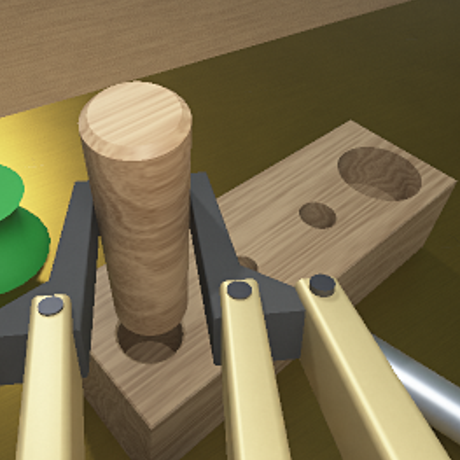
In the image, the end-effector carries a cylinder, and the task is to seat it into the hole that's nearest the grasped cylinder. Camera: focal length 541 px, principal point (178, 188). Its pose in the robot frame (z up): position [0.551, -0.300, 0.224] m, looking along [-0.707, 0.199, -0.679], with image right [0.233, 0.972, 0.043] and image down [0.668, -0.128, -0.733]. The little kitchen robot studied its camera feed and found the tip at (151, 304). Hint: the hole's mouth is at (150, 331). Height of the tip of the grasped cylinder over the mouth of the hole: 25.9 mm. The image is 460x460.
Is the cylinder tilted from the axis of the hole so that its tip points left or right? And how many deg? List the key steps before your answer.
Tip at (151, 304)
50 mm back along its center line: (142, 208)
If it were straight, that would be at (153, 189)
The difference has a component of 9.6 px left
At about 3.97 px/mm, that's 9.6 / 3.97 = 2.4 mm
Its back end leans asin(2.4 / 50) = 3° that way, so its tip points right
=> 3 degrees right
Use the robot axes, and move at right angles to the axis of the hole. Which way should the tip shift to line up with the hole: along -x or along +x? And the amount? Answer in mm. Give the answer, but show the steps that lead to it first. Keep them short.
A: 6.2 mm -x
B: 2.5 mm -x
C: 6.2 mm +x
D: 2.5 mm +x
Move right ≈ -0.2 mm, along [0.21, 0.98, 0.00]
Move farther from the camera ≈ 6.3 mm, along [-0.98, 0.21, 0.00]
x: -0.2 × 0.21 + 6.3 × -0.98 = -6.2 mm
=> A
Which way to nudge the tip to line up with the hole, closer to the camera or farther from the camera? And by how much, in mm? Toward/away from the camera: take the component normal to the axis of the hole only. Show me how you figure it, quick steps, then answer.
Tip at (151, 304), hole at (150, 331)
Gap along the axis ≈ 25.9 mm
Pushed straight in, it lands at (150, 347)
Its miss has a component of 15.6 px closer to the camera
Scale that way ≈ 2.48 px/mm
Offset = 15.6 / 2.48 = 6.3 mm
=> 6.3 mm farther
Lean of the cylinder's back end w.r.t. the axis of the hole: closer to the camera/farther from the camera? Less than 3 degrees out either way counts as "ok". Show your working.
Tip at (151, 304)
50 mm back along its center line: (142, 208)
If it were straight, that would be at (153, 189)
The difference has a component of 17.8 px closer to the camera
At about 2.75 px/mm, that's 17.8 / 2.75 = 6.5 mm
Its back end leans asin(6.5 / 50) = 7° that way, so its tip points farther from the camera
=> Closer
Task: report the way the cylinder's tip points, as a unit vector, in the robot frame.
[-0.12, 0.07, -0.99]
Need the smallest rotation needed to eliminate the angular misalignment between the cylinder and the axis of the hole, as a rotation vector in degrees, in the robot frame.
[-4, -7, 0]
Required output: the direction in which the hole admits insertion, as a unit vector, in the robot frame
[0.00, 0.00, -1.00]
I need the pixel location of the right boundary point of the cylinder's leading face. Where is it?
(181, 303)
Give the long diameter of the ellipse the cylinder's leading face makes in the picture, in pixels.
60
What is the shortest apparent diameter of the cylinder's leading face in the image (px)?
54
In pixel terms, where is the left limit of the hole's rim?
(117, 331)
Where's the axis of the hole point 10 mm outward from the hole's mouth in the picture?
(150, 316)
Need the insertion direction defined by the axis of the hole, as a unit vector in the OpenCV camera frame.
[-0.04, 0.73, 0.68]
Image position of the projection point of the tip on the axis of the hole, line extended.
(151, 288)
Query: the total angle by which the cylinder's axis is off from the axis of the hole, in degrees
8
